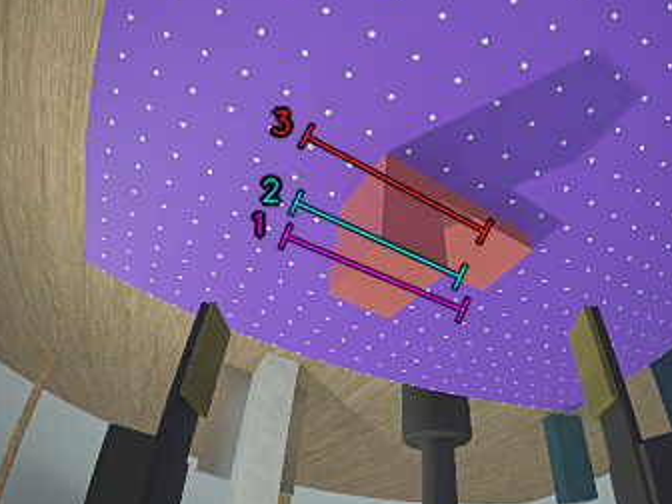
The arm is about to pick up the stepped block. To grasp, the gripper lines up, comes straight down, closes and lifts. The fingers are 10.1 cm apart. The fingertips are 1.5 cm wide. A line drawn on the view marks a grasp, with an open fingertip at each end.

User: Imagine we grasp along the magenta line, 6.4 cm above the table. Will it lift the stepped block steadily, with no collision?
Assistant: Yes
